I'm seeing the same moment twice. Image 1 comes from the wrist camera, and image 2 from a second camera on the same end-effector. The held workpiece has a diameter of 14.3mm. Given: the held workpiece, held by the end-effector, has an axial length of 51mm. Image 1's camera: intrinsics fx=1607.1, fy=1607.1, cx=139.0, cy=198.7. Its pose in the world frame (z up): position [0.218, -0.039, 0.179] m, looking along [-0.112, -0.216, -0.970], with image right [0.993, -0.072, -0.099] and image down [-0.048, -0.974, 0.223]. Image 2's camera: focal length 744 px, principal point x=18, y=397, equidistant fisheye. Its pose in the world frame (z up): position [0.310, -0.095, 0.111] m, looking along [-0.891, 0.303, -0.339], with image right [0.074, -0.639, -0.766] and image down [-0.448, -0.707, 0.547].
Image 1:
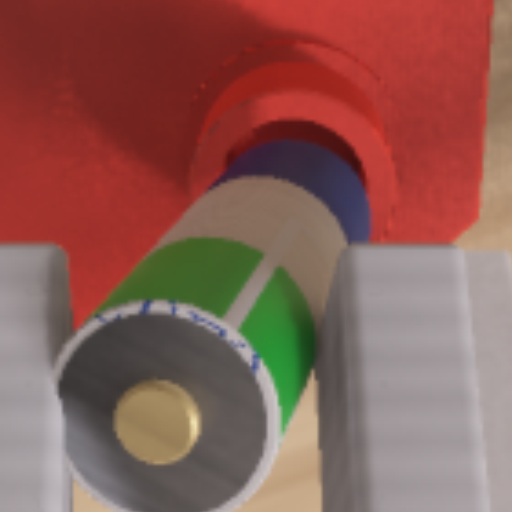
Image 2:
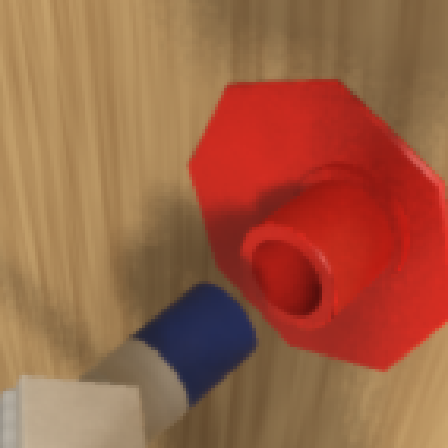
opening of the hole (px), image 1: x=291, y=193
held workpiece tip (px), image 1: x=291, y=218
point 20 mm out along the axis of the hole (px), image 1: x=289, y=244
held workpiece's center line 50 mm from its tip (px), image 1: x=159, y=417
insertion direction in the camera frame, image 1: [0.10, -0.22, 0.97]
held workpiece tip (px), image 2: x=224, y=318
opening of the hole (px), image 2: x=285, y=278
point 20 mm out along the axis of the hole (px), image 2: x=211, y=338
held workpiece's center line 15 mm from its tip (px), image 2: x=157, y=374
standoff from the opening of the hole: 15.4 mm
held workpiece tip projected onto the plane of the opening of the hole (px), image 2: x=281, y=273
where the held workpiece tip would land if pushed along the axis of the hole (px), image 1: x=292, y=181

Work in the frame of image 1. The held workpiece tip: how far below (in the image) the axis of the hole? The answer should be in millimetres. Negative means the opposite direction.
-1.2

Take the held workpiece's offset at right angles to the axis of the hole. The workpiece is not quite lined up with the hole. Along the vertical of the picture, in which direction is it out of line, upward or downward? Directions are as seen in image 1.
Upward

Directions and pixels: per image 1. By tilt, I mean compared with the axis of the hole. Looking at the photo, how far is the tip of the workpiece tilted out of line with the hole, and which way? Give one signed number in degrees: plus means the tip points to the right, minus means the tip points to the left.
8°

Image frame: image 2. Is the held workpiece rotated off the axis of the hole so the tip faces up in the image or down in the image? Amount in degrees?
up, 2 degrees
